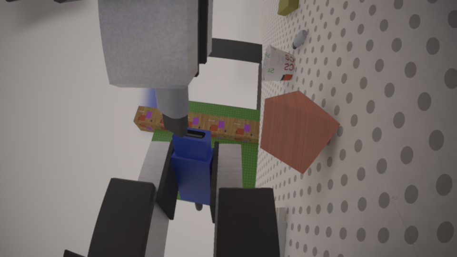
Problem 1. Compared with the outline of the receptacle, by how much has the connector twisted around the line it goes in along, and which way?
Clockwise, 24°.

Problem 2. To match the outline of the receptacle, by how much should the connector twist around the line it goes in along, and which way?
Anticlockwise, 24°.

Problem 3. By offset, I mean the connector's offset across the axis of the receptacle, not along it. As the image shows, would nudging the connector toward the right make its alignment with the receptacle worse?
No

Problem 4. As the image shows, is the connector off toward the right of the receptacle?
No

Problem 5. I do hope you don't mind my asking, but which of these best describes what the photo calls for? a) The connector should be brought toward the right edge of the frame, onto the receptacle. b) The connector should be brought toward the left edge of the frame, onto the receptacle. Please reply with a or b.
a

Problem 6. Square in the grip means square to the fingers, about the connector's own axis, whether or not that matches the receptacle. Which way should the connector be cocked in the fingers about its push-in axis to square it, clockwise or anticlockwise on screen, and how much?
anticlockwise, 30°
